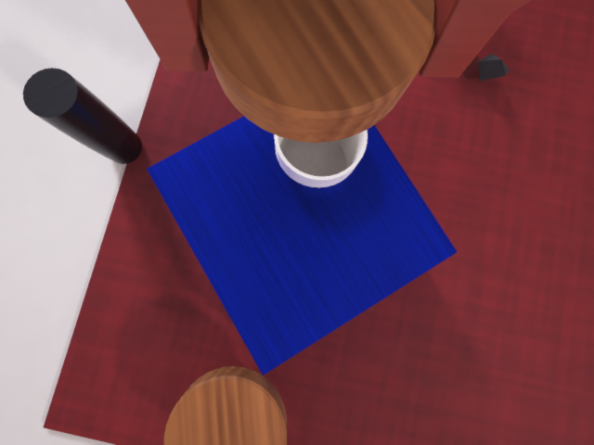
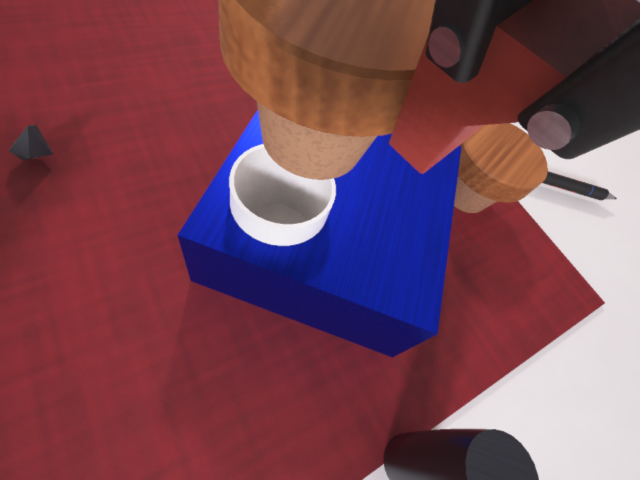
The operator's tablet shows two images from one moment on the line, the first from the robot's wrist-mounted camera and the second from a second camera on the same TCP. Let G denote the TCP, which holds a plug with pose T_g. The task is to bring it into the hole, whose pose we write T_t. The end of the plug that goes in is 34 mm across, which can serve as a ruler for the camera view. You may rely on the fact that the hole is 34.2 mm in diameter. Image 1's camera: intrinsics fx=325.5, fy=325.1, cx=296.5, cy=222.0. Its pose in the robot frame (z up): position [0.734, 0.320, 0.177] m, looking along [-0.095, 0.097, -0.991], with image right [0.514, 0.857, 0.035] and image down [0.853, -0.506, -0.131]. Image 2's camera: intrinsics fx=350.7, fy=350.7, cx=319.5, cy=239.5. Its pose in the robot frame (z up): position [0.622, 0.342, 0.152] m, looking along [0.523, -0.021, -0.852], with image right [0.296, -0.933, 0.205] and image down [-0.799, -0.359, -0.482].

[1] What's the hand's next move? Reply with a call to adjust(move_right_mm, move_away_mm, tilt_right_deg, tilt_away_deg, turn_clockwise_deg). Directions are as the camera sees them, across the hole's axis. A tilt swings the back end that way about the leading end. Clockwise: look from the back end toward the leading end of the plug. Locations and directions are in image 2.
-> adjust(-5.6, 4.9, 0, 0, 0)
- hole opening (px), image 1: (321, 134)
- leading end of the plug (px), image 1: (306, 99)
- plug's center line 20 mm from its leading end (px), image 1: (311, 59)
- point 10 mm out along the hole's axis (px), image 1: (324, 123)
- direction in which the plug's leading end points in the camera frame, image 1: [-0.04, 0.13, 0.99]
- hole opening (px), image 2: (284, 182)
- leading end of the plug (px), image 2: (312, 140)
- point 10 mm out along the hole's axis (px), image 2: (287, 163)
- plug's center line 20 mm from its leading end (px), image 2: (328, 76)
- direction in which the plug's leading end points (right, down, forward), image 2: [-0.20, 0.49, 0.85]
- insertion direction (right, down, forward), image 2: [-0.20, 0.48, 0.85]
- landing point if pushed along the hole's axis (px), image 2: (297, 197)
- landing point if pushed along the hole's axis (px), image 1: (302, 134)
